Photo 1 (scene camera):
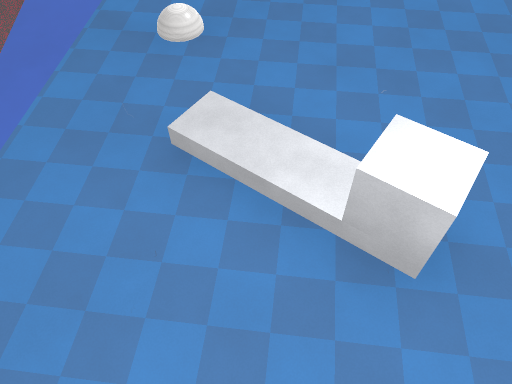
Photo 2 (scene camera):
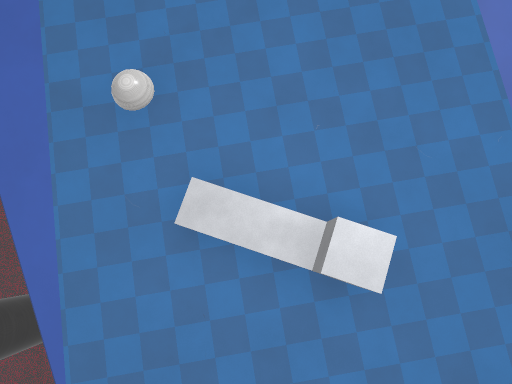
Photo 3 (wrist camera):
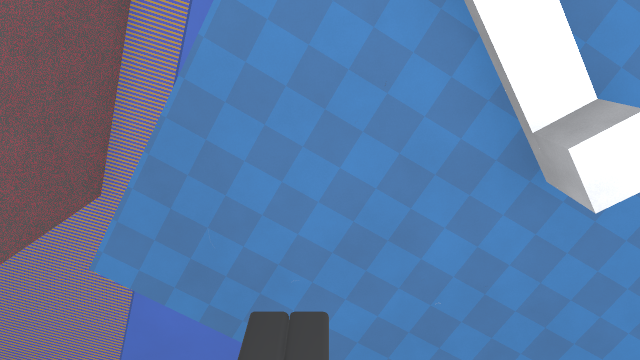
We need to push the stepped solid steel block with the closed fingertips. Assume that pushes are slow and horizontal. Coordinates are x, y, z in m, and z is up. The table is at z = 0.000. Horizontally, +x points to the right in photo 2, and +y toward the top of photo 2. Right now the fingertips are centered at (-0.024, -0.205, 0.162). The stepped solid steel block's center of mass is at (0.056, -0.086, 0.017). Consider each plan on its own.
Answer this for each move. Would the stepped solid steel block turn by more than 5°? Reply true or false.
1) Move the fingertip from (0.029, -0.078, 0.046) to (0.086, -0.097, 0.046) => false
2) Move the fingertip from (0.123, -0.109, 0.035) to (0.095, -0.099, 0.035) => false
